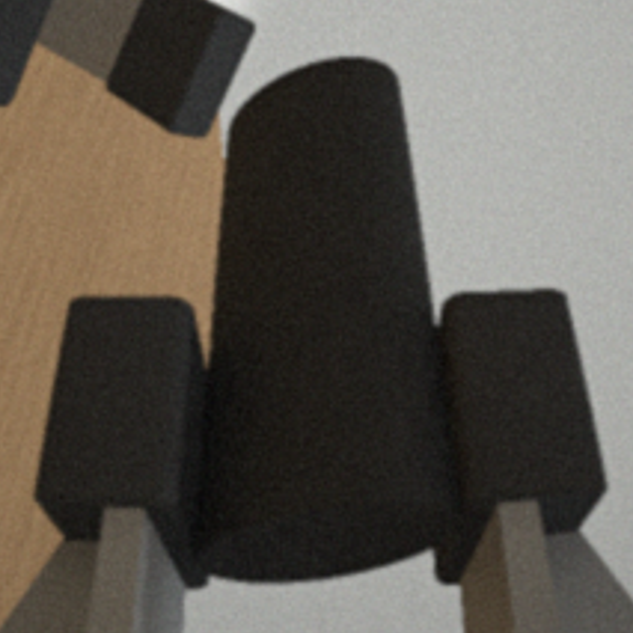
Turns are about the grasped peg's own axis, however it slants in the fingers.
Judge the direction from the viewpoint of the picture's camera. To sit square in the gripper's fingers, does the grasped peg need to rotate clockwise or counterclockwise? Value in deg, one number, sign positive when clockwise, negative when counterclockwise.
31
